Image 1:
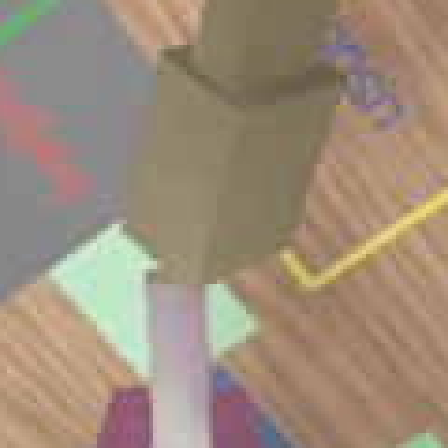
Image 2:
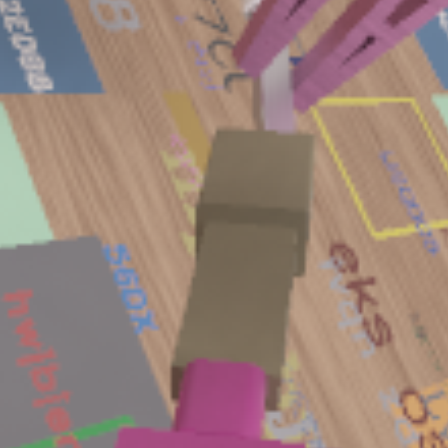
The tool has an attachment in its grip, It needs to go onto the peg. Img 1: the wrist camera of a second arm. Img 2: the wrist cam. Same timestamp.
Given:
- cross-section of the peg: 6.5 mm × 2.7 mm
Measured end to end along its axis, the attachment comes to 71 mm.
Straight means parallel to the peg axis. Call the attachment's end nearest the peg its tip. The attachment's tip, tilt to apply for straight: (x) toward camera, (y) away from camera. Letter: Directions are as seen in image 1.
x
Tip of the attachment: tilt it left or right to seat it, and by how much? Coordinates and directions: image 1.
Right by 13°
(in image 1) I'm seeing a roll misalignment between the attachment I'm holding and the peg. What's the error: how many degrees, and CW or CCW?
38° CCW
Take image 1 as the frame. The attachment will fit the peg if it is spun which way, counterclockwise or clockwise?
clockwise
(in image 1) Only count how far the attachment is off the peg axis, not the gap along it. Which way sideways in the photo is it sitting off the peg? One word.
right
